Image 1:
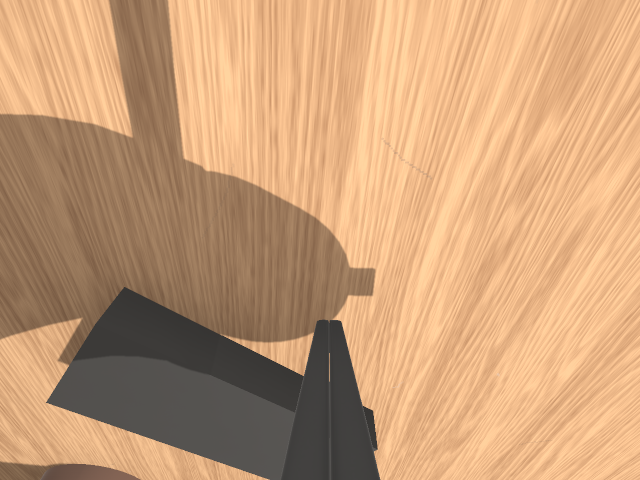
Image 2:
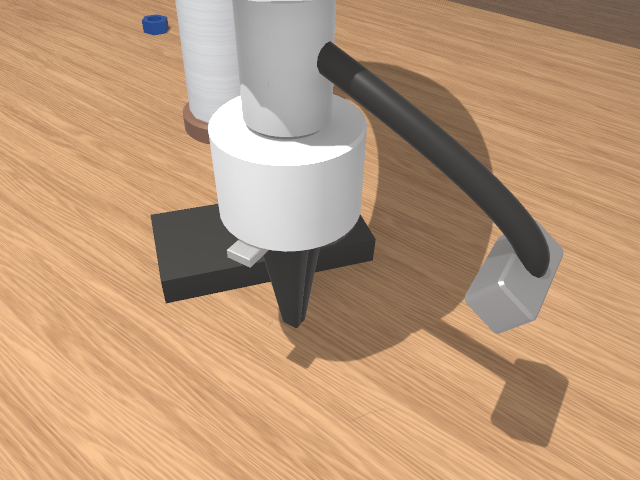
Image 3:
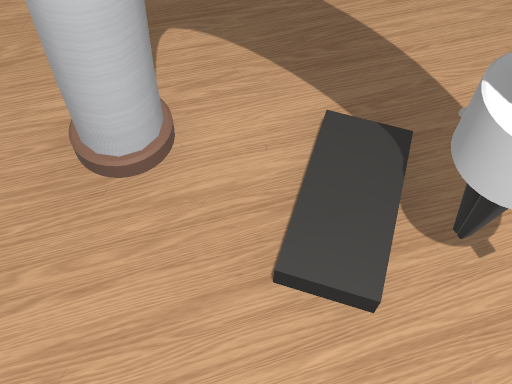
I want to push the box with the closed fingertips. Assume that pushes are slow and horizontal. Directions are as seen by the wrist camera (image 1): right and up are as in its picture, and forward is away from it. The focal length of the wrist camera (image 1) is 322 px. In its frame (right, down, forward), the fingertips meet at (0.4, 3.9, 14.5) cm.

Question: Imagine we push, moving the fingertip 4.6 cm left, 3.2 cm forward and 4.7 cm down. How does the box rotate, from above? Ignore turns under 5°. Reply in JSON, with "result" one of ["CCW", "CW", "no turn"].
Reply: {"result": "no turn"}

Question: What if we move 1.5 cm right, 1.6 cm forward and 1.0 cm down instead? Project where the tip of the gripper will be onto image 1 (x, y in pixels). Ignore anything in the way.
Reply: (357, 337)
